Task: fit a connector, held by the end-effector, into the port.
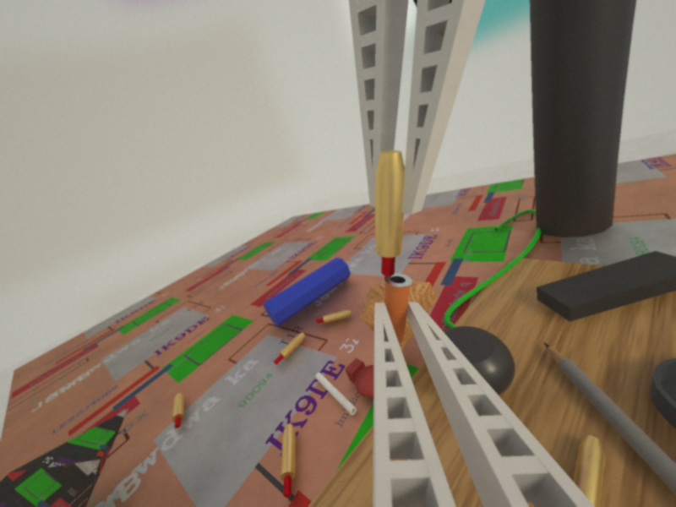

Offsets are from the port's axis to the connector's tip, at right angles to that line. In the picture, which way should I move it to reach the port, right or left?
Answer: right
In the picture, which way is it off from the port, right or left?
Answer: left
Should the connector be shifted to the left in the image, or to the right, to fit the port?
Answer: It should be shifted to the right.
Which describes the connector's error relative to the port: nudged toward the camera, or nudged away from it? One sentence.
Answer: It's nudged away from the camera.
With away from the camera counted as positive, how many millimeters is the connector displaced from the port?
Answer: 2.5 mm
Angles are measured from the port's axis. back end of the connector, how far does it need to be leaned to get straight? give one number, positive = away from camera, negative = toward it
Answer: +6°
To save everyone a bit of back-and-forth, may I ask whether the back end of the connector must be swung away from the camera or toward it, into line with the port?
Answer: Away
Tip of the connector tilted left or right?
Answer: Right
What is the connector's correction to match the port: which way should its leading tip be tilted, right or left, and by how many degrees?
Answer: Left, 2 degrees
